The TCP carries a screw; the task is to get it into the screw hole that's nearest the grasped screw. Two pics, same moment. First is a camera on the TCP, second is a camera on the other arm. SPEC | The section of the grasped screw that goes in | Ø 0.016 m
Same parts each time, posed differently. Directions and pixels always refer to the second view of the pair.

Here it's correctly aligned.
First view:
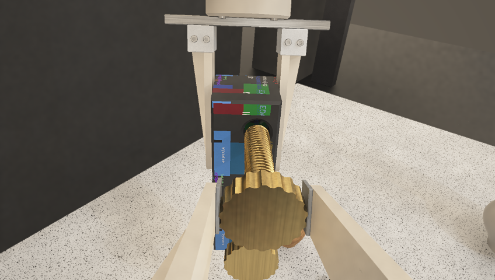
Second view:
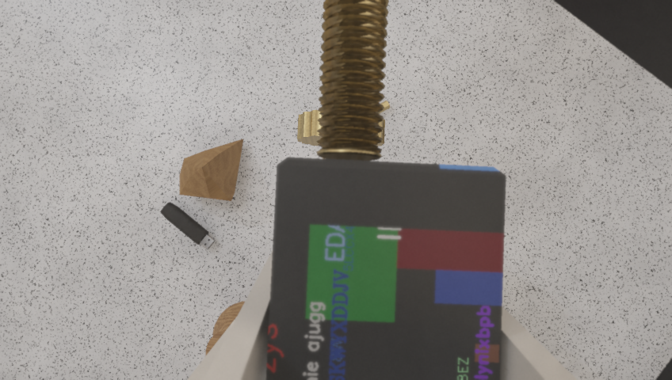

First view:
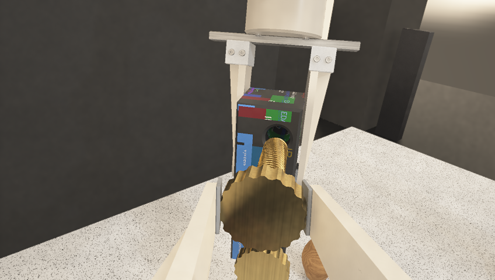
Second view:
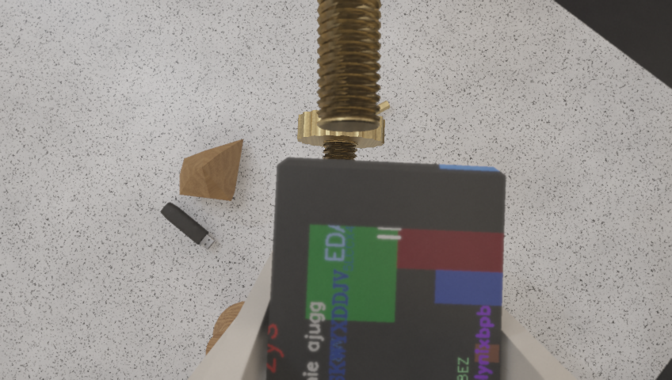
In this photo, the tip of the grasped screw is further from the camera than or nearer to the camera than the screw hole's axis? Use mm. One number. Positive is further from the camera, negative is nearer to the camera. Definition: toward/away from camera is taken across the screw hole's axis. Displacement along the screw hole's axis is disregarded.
2

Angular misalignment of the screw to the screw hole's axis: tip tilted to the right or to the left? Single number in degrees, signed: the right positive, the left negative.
2
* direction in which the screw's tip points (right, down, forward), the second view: [-0.01, 1.00, -0.03]

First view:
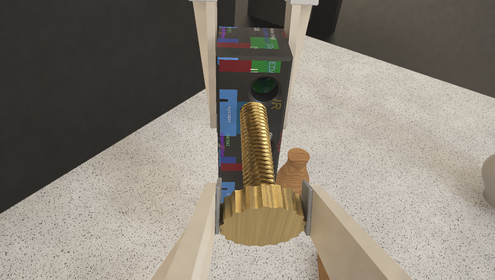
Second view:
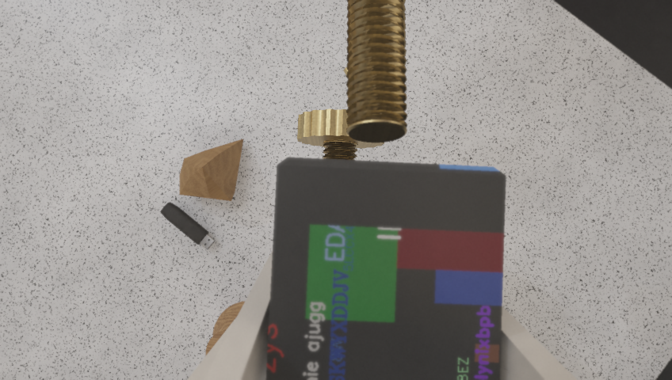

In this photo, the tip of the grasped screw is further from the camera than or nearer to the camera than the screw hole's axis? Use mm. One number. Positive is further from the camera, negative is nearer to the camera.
8

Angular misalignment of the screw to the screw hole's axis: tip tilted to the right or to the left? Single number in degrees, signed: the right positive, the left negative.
2
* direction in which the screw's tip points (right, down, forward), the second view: [-0.01, 0.98, -0.21]

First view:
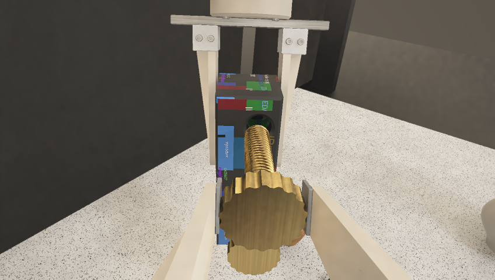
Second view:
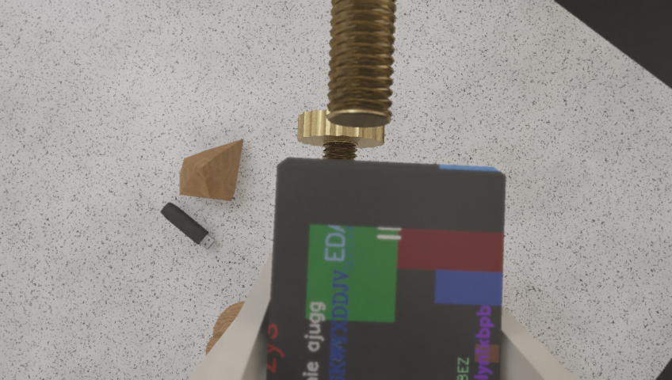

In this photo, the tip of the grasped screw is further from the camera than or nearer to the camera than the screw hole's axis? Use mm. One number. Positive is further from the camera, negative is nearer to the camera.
-1

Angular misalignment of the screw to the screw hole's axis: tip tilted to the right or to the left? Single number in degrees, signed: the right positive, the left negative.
0
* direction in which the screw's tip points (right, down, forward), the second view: [-0.04, 1.00, -0.06]

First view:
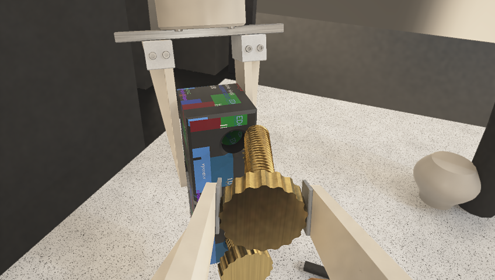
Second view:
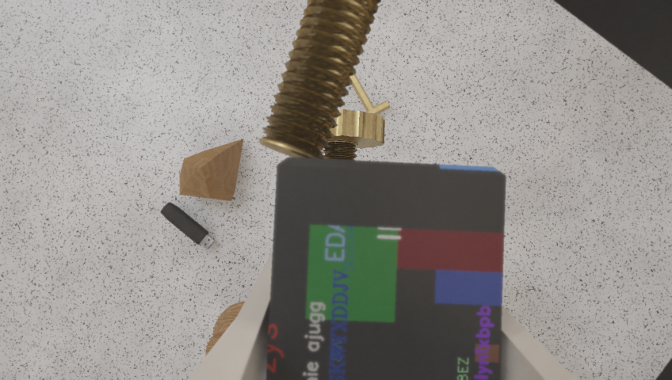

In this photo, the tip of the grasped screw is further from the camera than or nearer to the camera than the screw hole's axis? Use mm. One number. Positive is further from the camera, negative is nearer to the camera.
-5

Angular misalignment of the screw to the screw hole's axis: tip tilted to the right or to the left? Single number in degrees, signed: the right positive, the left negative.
-16
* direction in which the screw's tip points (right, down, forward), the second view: [-0.33, 0.94, -0.03]

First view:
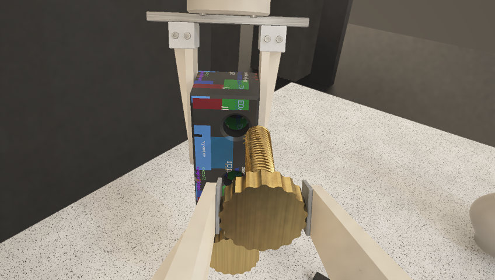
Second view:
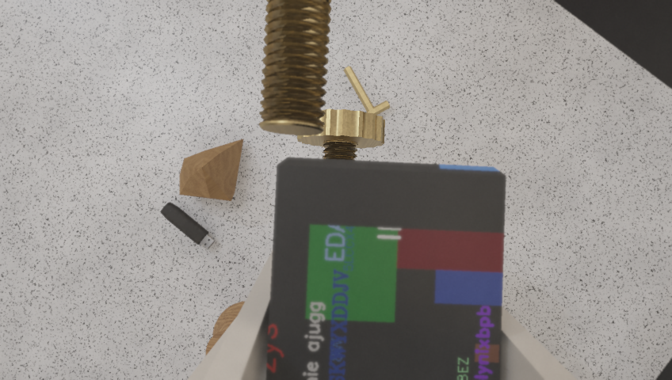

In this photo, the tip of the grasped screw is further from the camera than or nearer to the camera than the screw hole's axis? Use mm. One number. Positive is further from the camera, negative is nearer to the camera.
1

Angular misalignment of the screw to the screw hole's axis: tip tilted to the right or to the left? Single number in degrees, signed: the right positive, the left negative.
-1
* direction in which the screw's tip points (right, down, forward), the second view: [-0.06, 1.00, -0.03]
